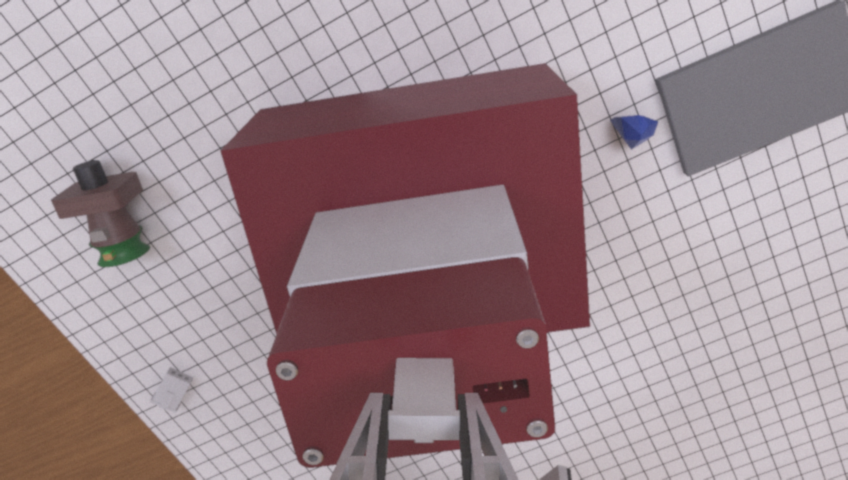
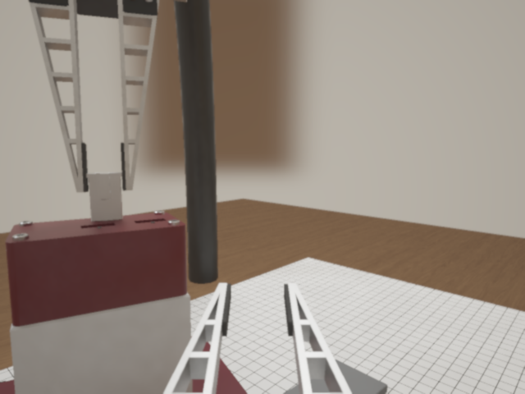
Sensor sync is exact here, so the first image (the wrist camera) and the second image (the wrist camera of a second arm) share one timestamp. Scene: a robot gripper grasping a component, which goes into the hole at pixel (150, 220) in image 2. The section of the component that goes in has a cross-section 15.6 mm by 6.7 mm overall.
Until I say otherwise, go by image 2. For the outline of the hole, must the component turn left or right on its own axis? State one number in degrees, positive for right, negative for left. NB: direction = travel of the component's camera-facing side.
9
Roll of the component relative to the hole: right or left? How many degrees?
9° left
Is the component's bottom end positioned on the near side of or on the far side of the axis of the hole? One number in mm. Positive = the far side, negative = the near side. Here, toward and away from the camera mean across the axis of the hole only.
9
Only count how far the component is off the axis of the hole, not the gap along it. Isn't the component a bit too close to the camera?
No
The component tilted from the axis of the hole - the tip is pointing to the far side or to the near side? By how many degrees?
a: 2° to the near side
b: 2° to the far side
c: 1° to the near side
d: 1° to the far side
a
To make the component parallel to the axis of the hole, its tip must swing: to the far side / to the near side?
far side
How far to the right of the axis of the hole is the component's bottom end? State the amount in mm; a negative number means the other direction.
-22
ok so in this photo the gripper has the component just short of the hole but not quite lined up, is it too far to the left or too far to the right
too far to the left
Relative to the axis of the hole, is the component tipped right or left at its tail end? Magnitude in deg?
1° left
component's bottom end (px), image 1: [424, 367]
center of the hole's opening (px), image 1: [501, 391]
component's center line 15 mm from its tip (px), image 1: [424, 401]
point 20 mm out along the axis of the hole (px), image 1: [510, 441]
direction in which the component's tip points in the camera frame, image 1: [0.01, -0.39, 0.92]
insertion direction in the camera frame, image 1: [0.00, -0.43, 0.91]
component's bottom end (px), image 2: [107, 219]
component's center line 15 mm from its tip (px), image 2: [105, 191]
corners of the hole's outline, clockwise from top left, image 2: [133, 221], [163, 218], [166, 220], [136, 223]
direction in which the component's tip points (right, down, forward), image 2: [0.02, 1.00, 0.10]
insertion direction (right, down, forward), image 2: [0.00, 0.99, 0.13]
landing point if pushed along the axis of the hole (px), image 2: [107, 220]
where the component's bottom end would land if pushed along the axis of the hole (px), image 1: [424, 367]
